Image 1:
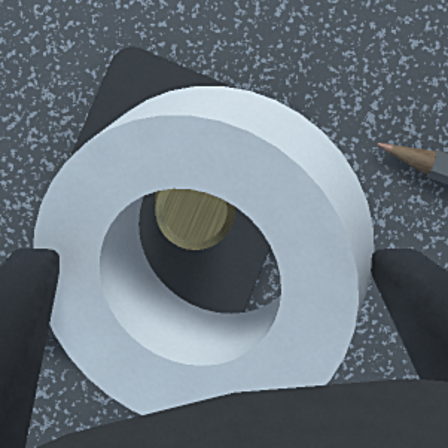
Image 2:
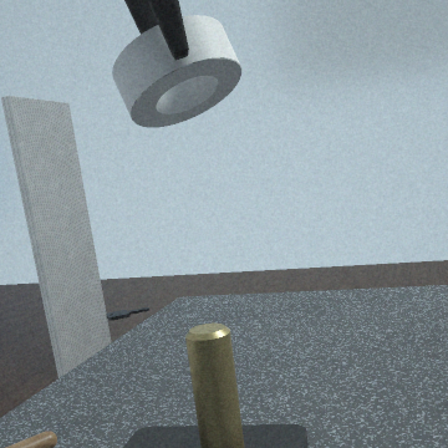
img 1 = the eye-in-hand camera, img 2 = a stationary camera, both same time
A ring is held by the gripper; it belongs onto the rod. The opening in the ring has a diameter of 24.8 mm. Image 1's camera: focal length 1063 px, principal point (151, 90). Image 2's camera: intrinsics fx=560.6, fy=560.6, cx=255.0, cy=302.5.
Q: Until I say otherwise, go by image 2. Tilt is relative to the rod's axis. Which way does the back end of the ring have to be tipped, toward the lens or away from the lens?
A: Toward the lens

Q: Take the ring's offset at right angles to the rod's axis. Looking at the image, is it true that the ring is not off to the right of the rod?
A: No

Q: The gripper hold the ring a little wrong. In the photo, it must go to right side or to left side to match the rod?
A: Left side

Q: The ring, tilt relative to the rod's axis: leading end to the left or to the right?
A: right

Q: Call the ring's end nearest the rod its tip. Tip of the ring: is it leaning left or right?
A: Right.
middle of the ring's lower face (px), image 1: (219, 234)
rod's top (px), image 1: (195, 210)
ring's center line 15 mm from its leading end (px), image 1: (190, 274)
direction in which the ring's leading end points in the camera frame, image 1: [0.31, -0.23, 0.92]
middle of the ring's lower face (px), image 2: (187, 95)
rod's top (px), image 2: (207, 328)
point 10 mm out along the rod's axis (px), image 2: (203, 304)
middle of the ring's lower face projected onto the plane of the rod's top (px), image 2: (217, 326)
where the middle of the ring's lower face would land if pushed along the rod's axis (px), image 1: (194, 192)
